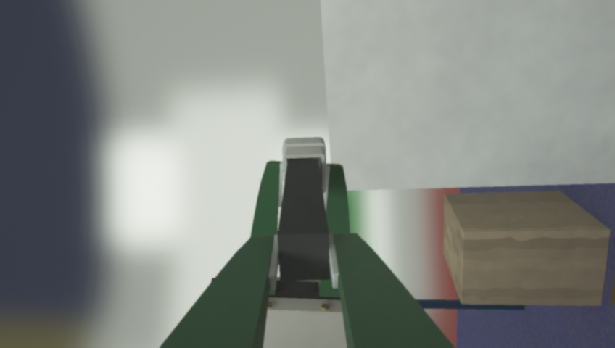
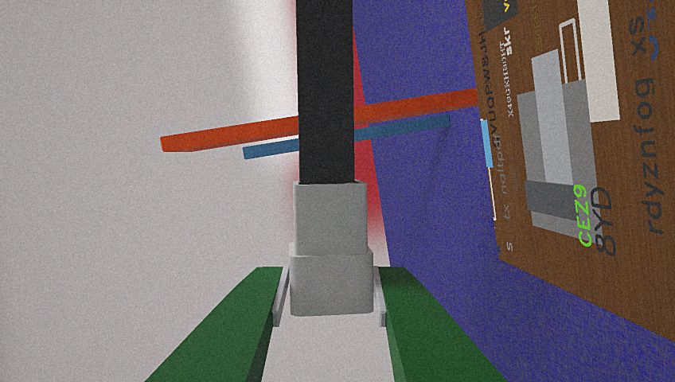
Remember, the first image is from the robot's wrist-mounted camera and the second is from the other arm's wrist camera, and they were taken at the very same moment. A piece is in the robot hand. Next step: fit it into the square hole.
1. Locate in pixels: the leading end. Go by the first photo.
(303, 175)
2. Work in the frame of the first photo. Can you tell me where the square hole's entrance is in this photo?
(304, 174)
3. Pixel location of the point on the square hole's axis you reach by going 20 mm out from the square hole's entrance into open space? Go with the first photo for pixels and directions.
(304, 186)
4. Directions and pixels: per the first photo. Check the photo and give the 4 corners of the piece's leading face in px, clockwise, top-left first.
(287, 160), (318, 159), (319, 189), (288, 190)
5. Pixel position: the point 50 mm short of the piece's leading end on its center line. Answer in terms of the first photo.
(303, 211)
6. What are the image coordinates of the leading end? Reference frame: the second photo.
(325, 181)
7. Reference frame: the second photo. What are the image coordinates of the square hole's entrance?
(327, 182)
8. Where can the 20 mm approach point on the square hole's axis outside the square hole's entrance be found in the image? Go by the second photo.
(326, 111)
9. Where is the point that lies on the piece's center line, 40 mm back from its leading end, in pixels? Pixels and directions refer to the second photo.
(323, 37)
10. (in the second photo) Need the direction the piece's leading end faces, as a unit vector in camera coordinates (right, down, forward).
[0.01, 1.00, 0.08]
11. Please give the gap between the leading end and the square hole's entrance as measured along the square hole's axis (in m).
0.000 m
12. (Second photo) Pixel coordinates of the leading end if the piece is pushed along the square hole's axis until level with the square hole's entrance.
(325, 182)
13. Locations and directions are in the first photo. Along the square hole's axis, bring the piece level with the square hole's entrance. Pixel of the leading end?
(303, 175)
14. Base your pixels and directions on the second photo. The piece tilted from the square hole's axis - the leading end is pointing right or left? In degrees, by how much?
0 deg
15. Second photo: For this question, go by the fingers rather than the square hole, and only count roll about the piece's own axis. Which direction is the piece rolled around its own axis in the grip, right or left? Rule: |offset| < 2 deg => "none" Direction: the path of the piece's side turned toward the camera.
none
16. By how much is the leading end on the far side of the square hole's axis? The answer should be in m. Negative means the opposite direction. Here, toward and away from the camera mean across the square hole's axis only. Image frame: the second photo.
0.000
